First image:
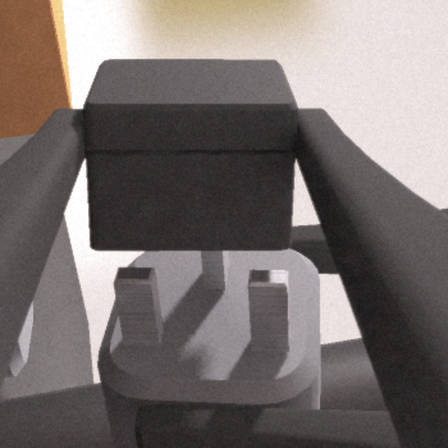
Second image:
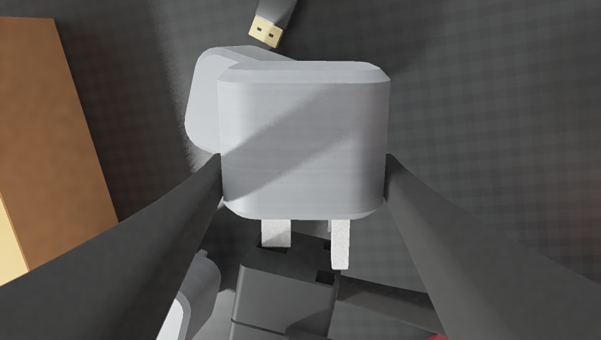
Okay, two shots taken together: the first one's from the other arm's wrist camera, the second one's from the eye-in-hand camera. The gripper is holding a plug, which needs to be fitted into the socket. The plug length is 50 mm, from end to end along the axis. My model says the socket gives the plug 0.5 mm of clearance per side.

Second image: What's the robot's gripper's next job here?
Swing the plug's back end 10° to the right and 4° further from the camera, pivoting on its tip. Turn it 8° clockwise, as seen from its back end. Move the plug 1.2 mm to the left and 2.9 mm further from the camera. Then push it straight in.
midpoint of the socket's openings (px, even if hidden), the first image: (190, 213)
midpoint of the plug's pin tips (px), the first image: (207, 238)
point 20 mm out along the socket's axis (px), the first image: (190, 313)
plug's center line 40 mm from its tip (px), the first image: (221, 398)
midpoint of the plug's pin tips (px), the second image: (302, 245)
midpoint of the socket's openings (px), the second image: (297, 253)
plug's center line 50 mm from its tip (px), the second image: (303, 65)
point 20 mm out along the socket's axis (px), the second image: (310, 189)
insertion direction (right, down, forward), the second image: [-0.19, 0.95, 0.24]
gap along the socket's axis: 4.1 mm
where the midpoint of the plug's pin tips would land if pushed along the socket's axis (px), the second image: (300, 258)
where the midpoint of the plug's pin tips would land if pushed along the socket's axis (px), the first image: (207, 216)

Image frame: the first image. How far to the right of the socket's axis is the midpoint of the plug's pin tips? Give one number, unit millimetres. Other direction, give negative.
2.8
